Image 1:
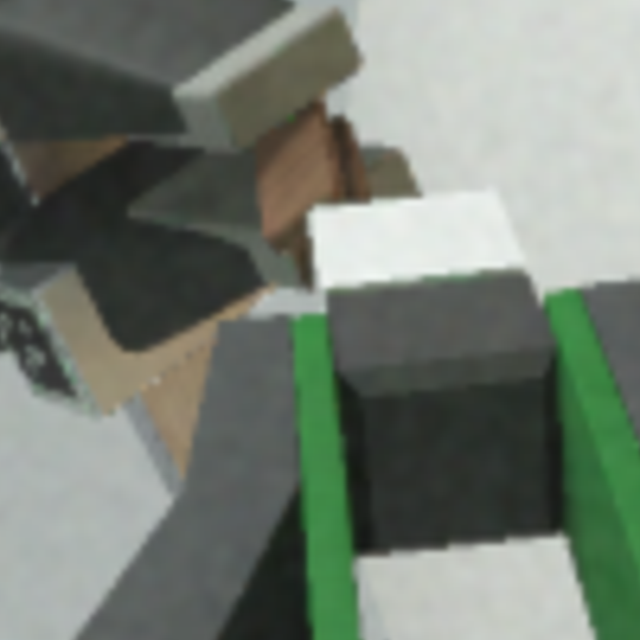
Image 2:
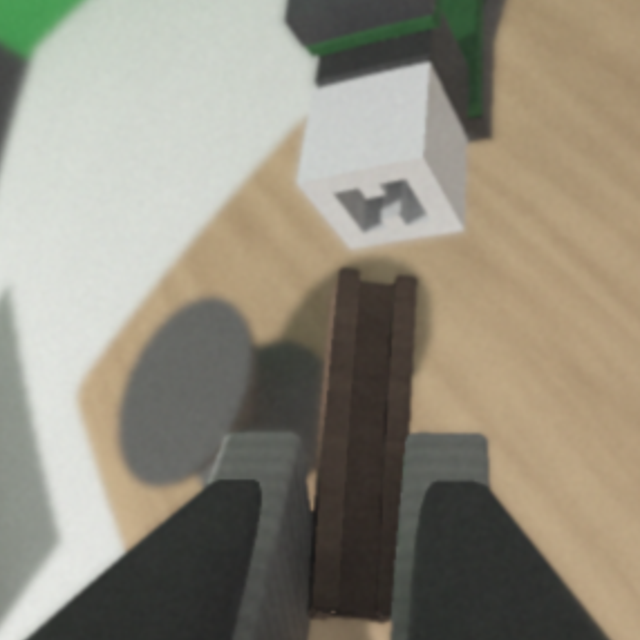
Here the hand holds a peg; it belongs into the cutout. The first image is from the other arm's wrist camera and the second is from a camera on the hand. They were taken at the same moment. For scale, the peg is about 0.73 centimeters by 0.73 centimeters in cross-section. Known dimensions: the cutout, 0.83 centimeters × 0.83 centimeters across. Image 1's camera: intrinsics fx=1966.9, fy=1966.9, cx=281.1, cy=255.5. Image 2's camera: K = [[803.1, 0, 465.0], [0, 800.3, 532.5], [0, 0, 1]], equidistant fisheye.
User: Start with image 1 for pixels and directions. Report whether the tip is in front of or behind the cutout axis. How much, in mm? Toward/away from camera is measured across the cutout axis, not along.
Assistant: 2 mm behind

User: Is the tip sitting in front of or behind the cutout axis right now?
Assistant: Behind

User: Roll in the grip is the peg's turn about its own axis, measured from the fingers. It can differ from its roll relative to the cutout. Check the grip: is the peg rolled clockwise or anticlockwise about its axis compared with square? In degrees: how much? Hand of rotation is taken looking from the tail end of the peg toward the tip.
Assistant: 14 degrees clockwise

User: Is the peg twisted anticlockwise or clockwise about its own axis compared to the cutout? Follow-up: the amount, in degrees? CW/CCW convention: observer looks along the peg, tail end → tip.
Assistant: 32 degrees clockwise

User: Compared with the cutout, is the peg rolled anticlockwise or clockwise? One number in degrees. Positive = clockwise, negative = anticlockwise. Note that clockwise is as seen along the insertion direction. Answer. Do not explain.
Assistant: 32

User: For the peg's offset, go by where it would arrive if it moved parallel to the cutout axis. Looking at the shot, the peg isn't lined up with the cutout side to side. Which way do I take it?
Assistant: Right
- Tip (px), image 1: [325, 246]
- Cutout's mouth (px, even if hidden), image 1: [408, 283]
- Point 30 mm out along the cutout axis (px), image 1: [371, 146]
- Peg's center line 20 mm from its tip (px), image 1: [309, 160]
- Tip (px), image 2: [372, 287]
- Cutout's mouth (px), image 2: [383, 207]
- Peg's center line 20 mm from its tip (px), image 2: [359, 489]
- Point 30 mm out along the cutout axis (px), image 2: [364, 468]
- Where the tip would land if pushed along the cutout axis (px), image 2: [382, 173]
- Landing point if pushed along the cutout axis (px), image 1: [338, 317]
